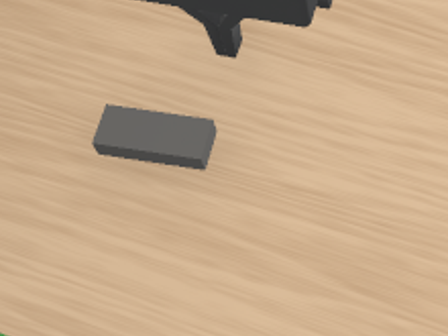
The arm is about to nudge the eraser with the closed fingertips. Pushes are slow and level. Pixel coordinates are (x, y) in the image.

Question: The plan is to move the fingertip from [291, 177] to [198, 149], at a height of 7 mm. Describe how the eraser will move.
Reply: It slides along with almost no turn.
